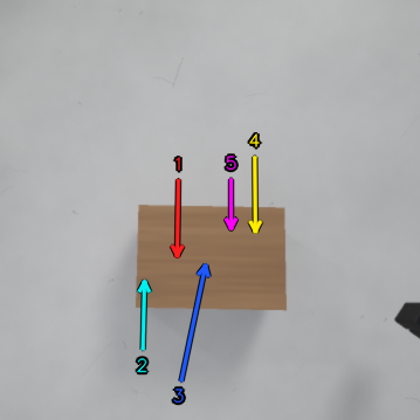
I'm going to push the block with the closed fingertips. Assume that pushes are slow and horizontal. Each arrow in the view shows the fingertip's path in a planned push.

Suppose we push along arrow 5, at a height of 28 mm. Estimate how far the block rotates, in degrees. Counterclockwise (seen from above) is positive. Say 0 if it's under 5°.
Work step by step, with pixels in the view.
The push goes from (231, 179) to (231, 228).
In the view, it goes mostly down.
The center of mass is at (207, 260).
The push's line passes right of the center of mass.
Pushing down, right of the center of mass, turns it clockwise.
Answer: -17
